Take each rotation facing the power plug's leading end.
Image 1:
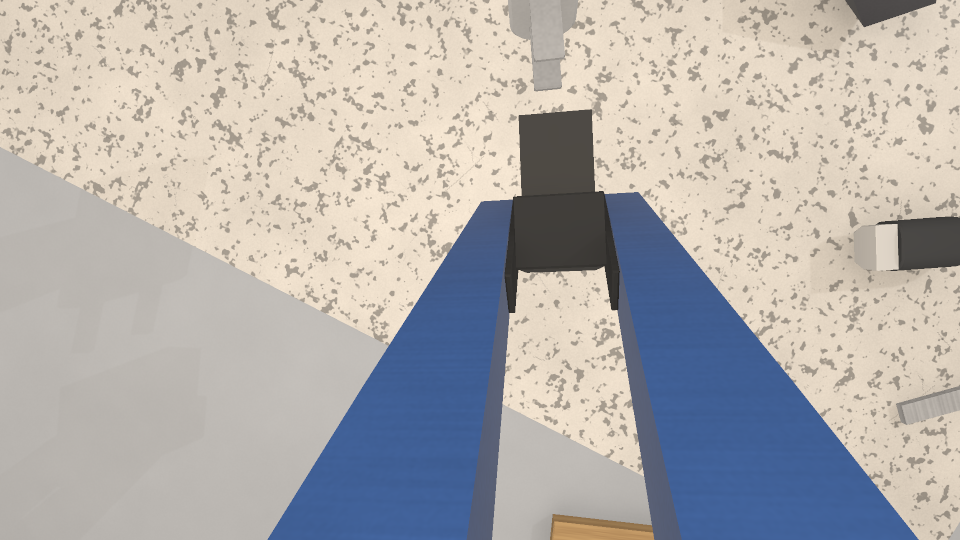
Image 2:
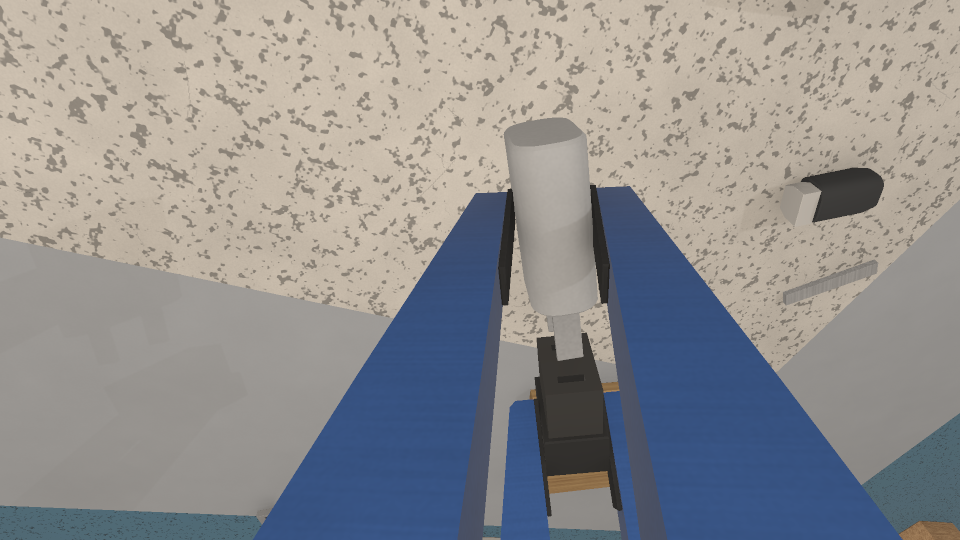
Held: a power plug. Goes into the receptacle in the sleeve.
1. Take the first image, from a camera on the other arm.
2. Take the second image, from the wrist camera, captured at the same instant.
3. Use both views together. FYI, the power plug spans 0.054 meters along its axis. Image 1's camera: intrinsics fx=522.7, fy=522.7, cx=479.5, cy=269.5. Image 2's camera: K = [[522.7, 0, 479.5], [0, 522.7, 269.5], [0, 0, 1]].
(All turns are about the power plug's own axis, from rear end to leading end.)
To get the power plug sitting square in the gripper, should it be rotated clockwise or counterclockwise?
counterclockwise

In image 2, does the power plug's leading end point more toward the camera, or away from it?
away
